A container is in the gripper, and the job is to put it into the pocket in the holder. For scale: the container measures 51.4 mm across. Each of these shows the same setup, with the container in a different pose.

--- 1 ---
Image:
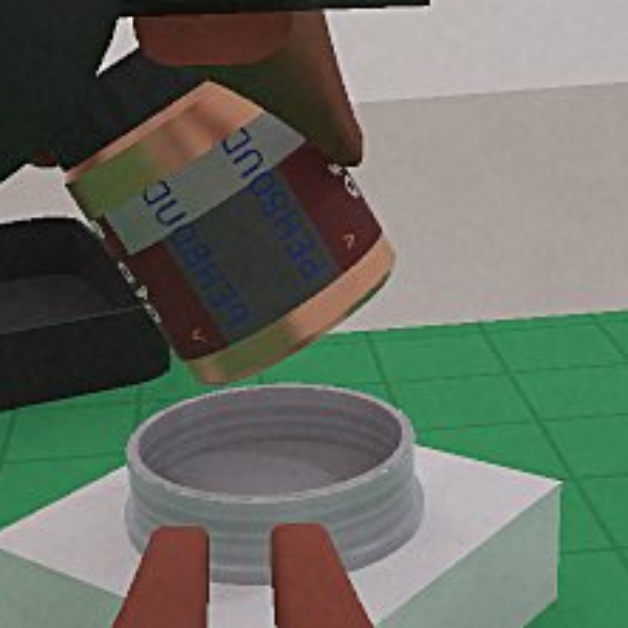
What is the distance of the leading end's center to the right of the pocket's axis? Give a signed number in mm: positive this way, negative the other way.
7.7
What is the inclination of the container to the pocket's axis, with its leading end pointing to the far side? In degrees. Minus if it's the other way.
-6
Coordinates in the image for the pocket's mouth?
x=269, y=436

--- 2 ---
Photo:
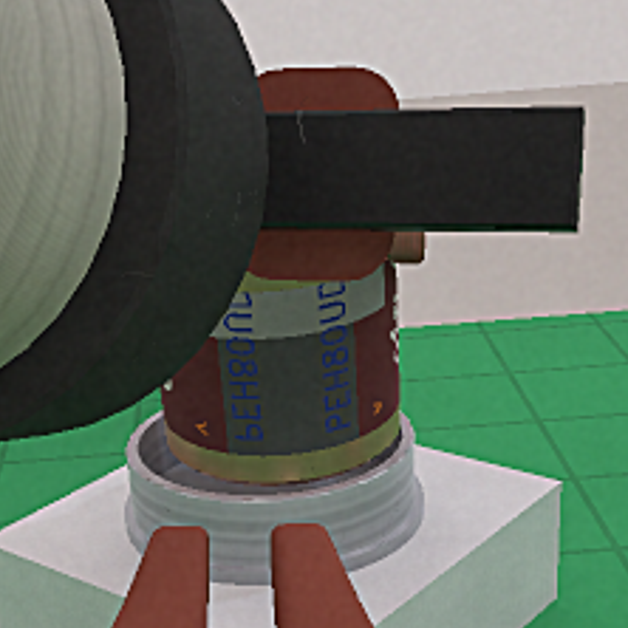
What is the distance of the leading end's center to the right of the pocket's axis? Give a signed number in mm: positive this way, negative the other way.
3.2
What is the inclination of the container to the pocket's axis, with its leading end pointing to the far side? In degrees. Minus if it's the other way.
3
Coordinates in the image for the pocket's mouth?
x=269, y=436

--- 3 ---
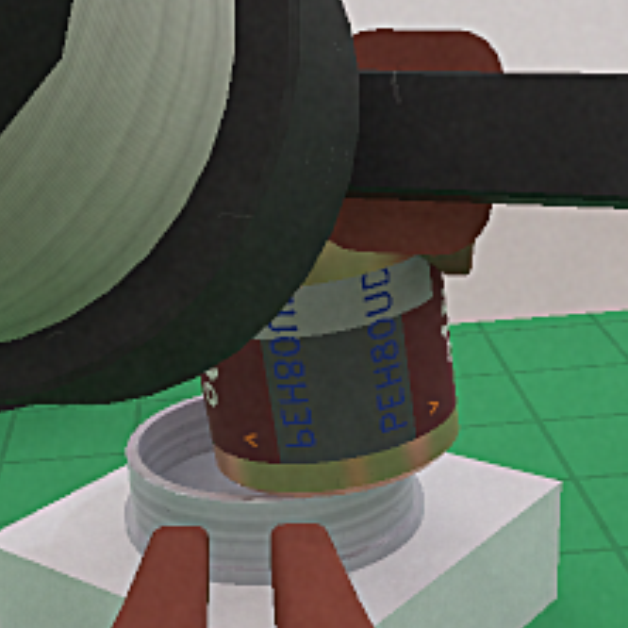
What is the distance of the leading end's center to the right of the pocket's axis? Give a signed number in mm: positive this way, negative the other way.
14.5
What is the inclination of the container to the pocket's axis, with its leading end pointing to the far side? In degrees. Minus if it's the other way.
-2
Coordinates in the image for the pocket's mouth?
x=269, y=436

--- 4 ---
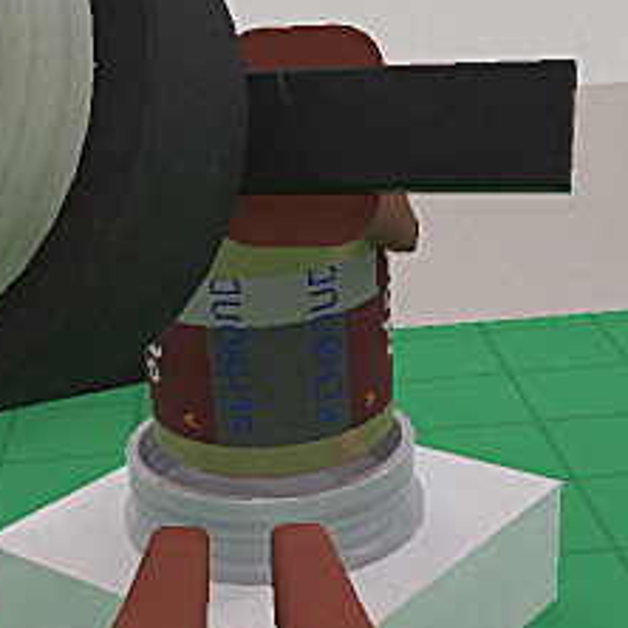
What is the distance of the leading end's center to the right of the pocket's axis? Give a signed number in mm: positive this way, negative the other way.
1.3
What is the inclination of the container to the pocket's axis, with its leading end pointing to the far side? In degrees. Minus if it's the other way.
2
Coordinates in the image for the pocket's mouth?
x=269, y=436

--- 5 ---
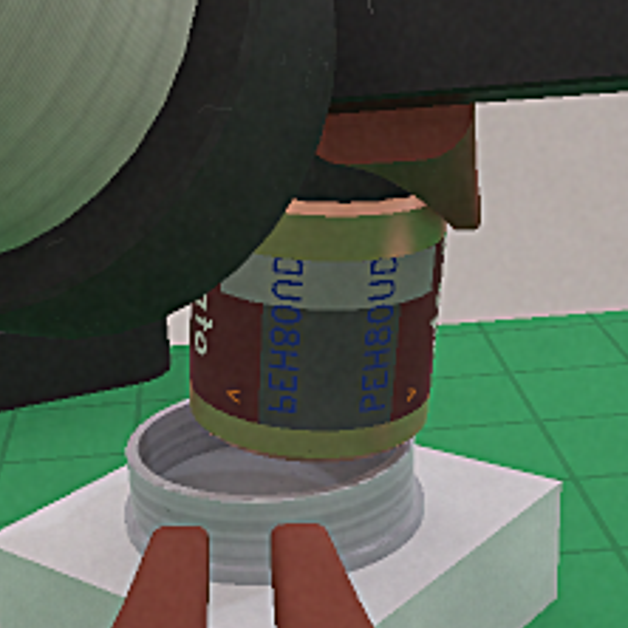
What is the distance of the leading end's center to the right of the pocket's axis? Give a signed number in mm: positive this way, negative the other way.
8.7
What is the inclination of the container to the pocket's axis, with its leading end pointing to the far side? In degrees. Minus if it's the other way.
2
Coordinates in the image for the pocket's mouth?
x=269, y=436

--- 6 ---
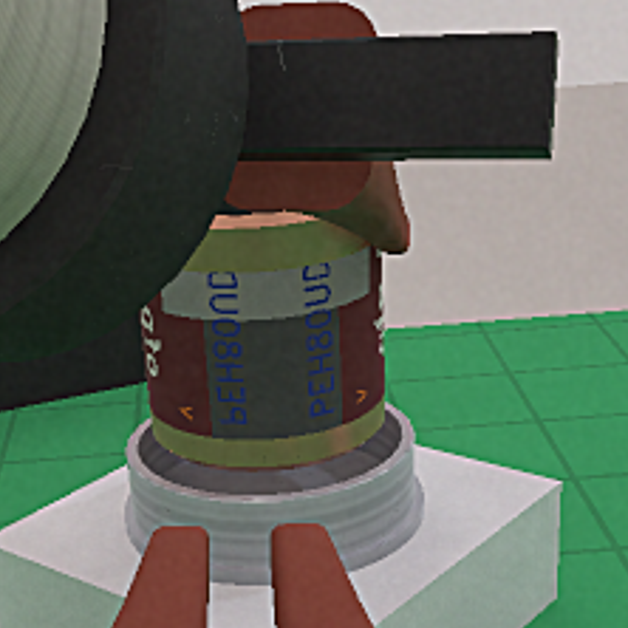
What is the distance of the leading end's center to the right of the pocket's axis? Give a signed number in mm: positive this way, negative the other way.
0.0
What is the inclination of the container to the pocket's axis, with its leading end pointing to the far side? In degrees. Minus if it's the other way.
0
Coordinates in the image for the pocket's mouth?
x=269, y=436

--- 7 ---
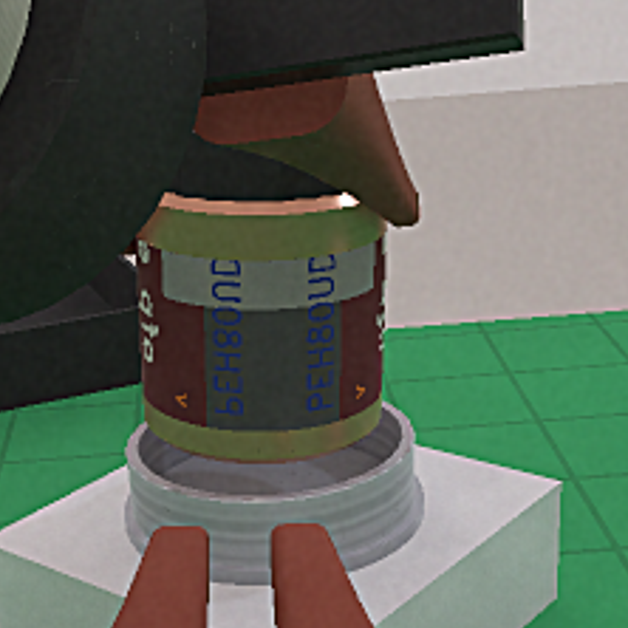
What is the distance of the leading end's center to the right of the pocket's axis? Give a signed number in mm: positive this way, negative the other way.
-1.3
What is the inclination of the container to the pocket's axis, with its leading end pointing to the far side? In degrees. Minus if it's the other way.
0
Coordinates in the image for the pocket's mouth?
x=269, y=436

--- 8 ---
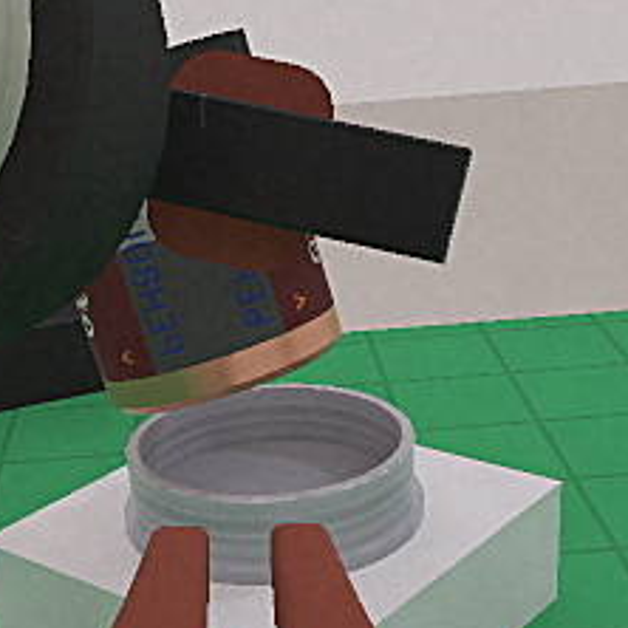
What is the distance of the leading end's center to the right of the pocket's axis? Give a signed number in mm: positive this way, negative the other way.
-7.8
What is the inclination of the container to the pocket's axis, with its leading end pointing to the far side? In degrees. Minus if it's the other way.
-11
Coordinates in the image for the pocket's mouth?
x=269, y=436
